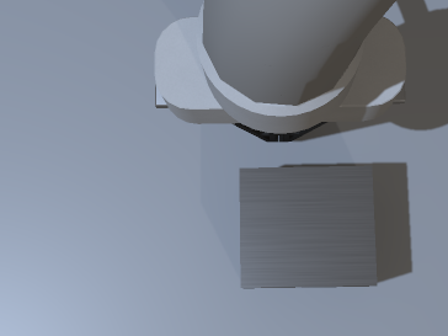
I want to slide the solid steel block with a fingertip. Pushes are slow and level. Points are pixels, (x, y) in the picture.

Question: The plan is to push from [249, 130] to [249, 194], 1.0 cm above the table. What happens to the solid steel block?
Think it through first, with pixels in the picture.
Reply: In the picture, it goes mostly down.
The center of mass is at [305, 229].
The push's line passes left of the center of mass.
Pushing down, left of the center of mass, turns it counterclockwise.
Answer: It slides, and turns counterclockwise by about 10° (seen from above).
